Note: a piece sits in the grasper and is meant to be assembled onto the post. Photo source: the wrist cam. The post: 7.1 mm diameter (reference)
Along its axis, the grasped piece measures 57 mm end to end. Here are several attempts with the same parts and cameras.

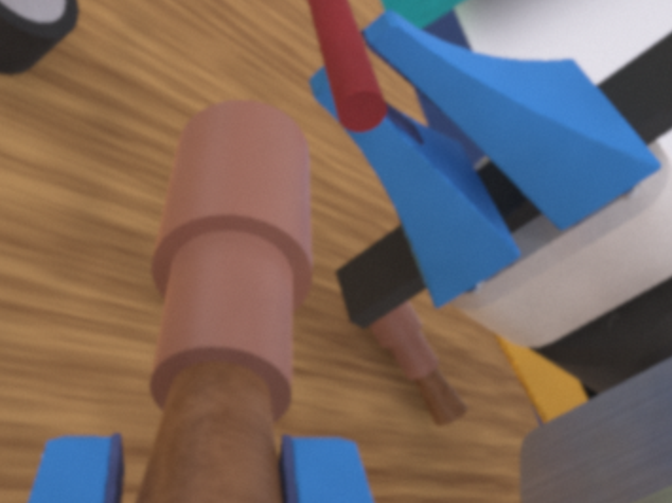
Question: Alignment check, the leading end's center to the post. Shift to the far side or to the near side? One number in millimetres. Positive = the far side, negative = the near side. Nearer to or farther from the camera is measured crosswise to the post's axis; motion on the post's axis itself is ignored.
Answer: 4.4

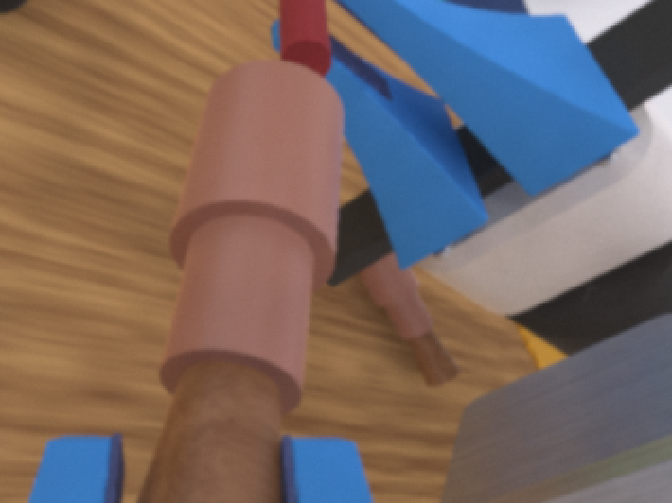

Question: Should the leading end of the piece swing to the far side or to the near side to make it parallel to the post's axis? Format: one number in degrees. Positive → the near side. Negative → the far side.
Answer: -5.0

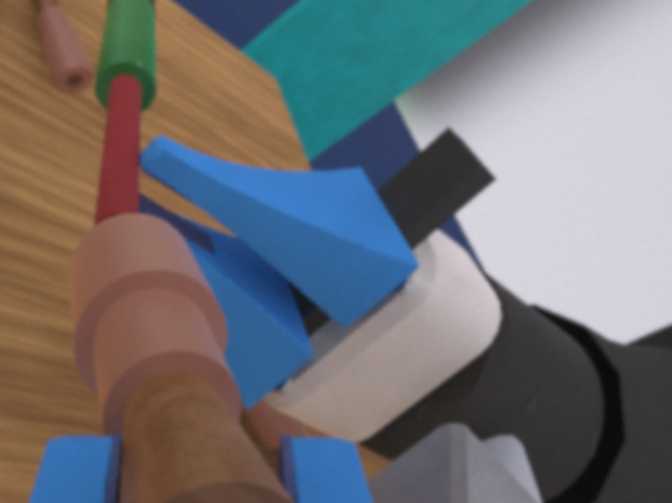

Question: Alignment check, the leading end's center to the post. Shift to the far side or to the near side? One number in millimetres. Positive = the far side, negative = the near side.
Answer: 2.2

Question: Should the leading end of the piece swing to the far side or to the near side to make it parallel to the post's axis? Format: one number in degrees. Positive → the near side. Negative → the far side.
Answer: 16.3
